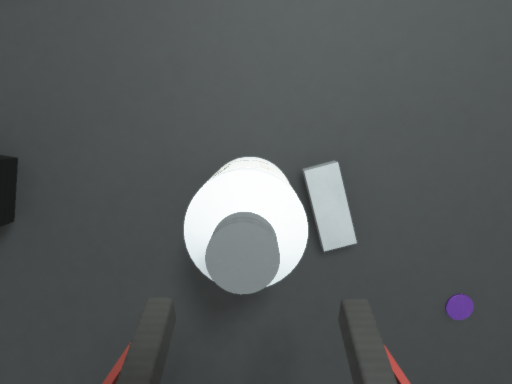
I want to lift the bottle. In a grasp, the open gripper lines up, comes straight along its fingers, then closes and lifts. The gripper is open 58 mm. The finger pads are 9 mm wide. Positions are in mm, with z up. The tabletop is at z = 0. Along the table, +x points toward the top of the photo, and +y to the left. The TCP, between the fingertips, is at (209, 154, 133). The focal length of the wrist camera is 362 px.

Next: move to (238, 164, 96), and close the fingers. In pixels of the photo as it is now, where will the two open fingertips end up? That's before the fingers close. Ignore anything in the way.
(169, 207) and (301, 207)

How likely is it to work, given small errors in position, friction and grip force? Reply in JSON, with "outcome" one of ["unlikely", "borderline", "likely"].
{"outcome": "borderline"}

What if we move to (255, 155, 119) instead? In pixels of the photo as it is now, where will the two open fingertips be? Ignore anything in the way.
(176, 175) and (334, 175)

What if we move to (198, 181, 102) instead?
(130, 298) and (262, 299)

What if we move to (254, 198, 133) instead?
(39, 181) and (213, 182)
